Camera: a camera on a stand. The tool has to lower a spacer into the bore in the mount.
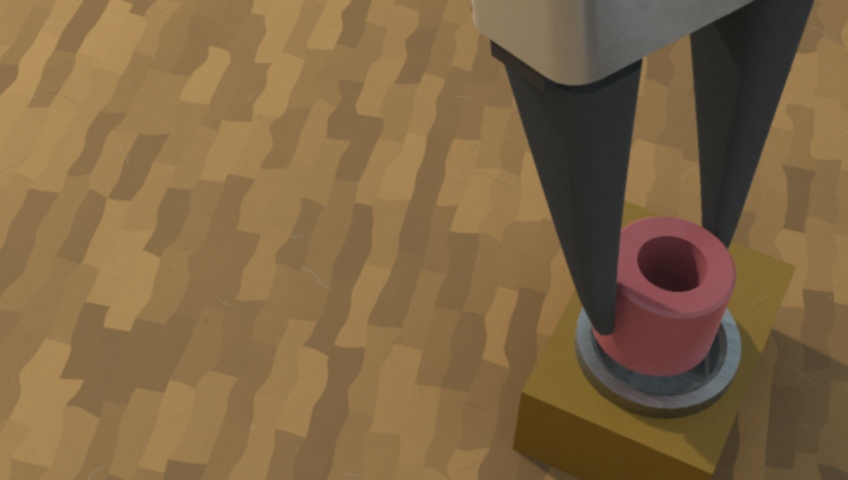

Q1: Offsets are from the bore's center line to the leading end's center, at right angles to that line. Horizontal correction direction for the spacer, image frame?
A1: right

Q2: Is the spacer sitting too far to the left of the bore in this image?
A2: Yes

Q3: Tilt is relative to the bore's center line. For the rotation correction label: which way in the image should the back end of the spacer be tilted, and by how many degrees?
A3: Left, 1.6°

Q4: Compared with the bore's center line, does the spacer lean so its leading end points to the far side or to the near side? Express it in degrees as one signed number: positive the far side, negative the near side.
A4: -2.3
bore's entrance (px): (658, 337)
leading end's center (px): (652, 324)
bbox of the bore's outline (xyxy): [596, 286, 720, 390]
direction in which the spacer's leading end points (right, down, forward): [-0.06, 0.63, 0.77]
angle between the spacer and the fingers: 13.4 deg
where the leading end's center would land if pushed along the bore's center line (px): (648, 335)
